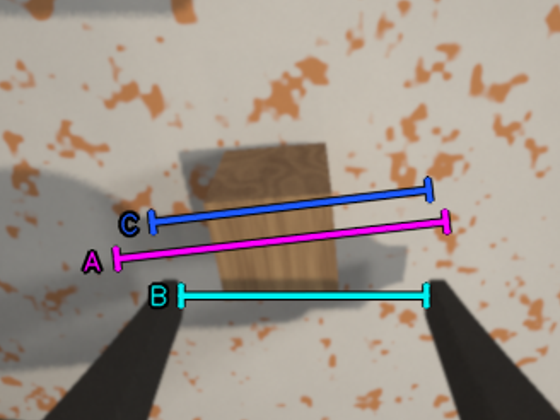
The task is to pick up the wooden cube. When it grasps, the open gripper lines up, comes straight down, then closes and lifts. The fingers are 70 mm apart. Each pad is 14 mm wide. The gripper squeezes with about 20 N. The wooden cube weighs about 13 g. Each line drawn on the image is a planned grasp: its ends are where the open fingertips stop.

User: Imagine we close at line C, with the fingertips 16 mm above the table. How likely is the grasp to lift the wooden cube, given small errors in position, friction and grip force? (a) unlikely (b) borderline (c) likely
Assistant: c
